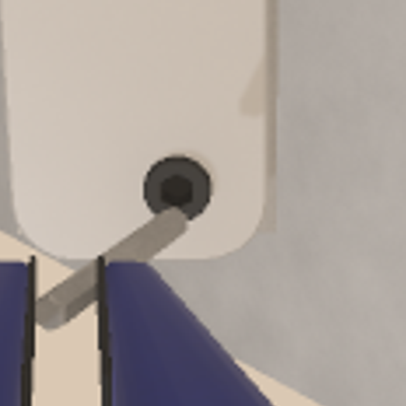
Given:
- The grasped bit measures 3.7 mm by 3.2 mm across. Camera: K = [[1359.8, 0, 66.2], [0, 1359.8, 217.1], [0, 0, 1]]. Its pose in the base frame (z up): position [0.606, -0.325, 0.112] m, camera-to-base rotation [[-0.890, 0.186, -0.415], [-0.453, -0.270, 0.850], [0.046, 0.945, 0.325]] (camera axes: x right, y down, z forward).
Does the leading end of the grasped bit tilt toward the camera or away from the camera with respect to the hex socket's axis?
away
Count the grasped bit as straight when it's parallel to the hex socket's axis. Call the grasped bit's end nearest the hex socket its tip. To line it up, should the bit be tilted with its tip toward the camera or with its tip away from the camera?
Tilt it 3° with its tip toward the camera.
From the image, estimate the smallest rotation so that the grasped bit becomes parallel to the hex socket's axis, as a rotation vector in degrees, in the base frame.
[-4, -2, -18]
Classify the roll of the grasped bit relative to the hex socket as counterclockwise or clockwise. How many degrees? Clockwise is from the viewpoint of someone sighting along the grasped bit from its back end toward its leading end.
Unclear from this view: somewhere between 11° clockwise and 18° counterclockwise. A closer look or another angle would help.
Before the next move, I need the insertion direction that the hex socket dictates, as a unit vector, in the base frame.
[-0.54, 0.84, 0.00]
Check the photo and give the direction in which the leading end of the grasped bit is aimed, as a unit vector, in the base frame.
[-0.77, 0.63, 0.08]
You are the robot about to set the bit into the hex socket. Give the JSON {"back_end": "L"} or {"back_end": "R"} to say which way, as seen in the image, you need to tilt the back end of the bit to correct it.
{"back_end": "R"}
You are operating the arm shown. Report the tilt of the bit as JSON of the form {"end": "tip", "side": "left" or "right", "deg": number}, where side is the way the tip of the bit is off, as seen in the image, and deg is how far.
{"end": "tip", "side": "right", "deg": 18}
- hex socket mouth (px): x=177, y=191
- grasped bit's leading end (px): x=174, y=221
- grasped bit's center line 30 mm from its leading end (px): x=72, y=296
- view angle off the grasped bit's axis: 24°
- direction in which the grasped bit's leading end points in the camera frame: [0.40, -0.24, 0.88]
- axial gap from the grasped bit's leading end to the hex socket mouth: 10.6 mm
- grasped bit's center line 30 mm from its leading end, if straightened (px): x=165, y=323
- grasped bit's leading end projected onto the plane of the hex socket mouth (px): x=177, y=193
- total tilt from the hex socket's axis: 18°
